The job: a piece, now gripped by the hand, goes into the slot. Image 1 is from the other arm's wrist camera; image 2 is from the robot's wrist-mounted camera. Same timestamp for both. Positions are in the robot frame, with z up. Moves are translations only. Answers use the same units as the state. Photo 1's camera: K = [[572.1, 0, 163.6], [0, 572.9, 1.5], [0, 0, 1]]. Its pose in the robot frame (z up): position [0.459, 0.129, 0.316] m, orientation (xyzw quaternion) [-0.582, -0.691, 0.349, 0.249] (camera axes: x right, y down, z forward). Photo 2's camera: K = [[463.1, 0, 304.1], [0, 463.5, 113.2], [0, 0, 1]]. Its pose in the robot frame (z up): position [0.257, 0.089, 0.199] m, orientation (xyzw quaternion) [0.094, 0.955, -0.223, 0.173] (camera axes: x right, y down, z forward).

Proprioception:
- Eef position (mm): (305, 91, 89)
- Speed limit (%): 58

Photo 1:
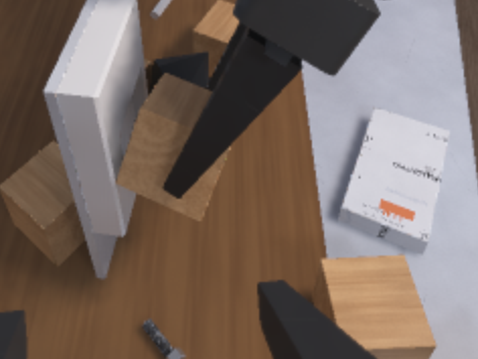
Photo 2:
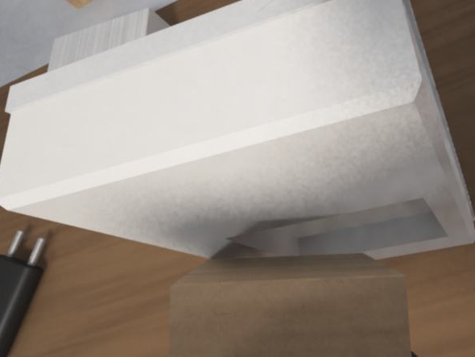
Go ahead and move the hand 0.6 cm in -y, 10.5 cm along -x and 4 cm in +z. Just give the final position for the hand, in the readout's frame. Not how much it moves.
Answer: (200, 85, 129)
